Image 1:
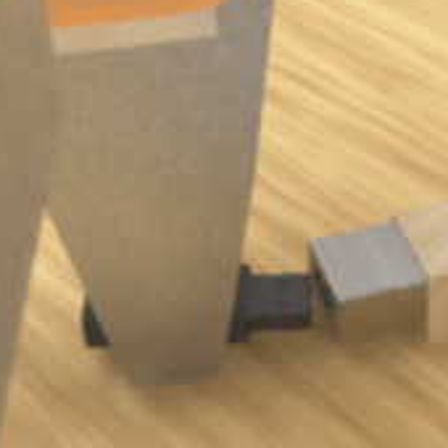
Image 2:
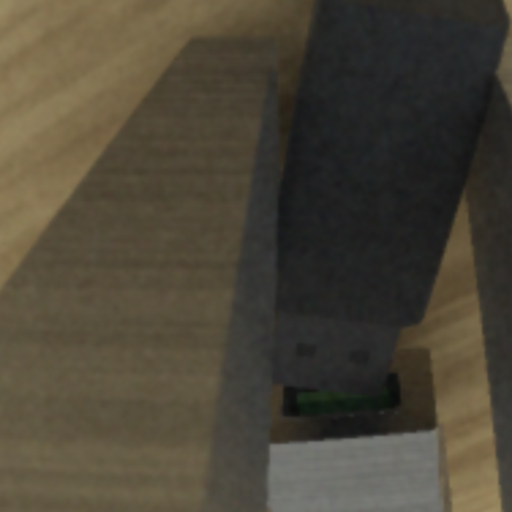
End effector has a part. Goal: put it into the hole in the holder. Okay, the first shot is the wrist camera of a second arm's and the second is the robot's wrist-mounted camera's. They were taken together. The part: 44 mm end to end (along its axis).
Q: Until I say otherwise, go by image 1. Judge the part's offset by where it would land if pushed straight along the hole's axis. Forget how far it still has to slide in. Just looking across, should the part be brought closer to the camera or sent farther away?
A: farther away

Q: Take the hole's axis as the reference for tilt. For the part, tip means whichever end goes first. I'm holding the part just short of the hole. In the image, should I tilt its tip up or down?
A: Up

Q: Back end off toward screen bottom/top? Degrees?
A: Toward screen top, 11°

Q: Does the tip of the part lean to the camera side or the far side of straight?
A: It leans to the camera side, by 13°.
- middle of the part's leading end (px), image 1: (311, 300)
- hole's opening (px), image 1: (323, 291)
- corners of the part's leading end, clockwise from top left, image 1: (310, 271), (311, 288), (312, 330), (311, 313)
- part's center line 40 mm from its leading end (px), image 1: (108, 307)
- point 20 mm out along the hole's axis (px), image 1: (224, 314)
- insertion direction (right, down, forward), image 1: [0.95, -0.18, 0.24]
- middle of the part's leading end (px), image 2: (323, 376)
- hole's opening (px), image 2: (341, 395)
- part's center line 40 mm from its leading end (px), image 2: (405, 32)
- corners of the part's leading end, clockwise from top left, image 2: (266, 354), (379, 367), (381, 398), (264, 385)
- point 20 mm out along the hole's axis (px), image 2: (315, 251)
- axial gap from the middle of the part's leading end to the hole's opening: 2.9 mm
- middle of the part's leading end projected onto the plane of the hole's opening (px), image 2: (326, 394)
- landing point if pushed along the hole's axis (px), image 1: (325, 297)

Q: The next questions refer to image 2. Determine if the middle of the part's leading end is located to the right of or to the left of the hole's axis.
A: left

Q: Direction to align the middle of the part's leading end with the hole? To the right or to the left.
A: right
